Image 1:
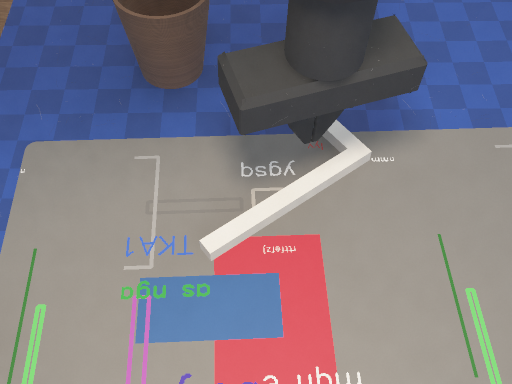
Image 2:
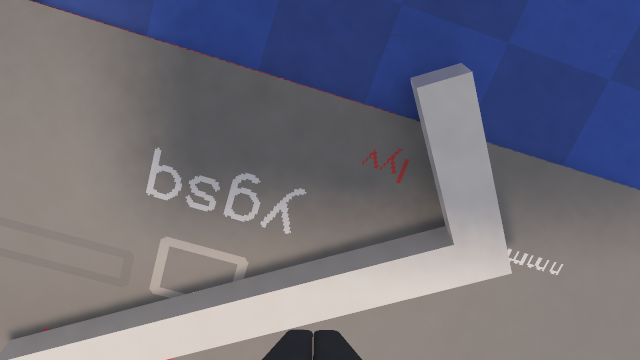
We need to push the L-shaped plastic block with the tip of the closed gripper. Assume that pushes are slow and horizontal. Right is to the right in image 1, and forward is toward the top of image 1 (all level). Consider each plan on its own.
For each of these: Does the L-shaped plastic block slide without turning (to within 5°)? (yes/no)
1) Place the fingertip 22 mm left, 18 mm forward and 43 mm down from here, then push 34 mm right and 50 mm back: no
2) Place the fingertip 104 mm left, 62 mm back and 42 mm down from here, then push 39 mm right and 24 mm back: no
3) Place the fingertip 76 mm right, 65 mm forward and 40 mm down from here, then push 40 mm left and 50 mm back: yes
